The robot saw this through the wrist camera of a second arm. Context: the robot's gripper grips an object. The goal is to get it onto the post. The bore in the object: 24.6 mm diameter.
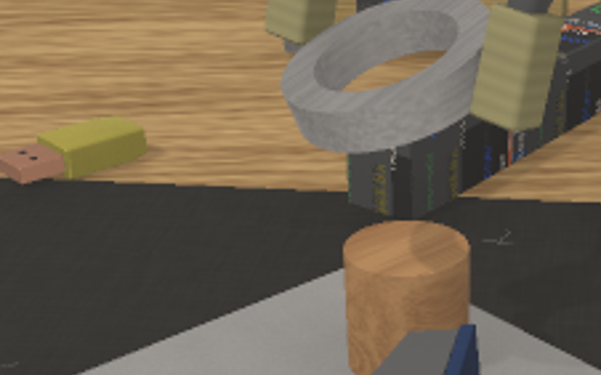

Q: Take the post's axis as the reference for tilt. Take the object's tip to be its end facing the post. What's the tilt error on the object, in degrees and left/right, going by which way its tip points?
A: 18° right
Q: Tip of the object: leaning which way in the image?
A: Right
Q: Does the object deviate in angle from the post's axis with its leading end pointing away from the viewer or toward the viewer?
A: away
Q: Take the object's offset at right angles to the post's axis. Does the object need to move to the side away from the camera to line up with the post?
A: Yes
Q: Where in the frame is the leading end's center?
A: [402, 90]
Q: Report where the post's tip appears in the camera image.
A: [406, 247]
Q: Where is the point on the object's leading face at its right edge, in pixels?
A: [505, 59]
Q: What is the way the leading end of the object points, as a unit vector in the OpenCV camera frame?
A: [0.25, 0.76, 0.60]
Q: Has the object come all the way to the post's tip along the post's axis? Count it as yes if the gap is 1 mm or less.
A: no
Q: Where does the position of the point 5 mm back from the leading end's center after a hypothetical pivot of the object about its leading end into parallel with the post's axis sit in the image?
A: [401, 61]
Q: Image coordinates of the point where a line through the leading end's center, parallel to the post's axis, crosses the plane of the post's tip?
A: [406, 273]
